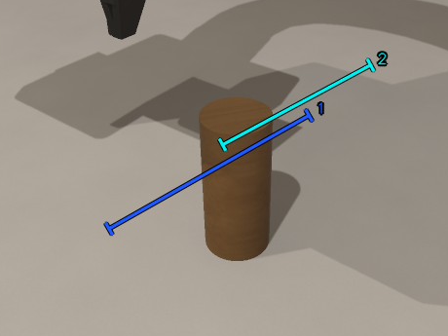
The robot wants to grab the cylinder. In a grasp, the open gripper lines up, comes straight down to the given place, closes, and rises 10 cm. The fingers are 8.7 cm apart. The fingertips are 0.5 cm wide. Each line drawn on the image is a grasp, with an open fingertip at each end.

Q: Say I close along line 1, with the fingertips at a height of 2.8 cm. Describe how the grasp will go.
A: It's held firmly, and lifts cleanly.
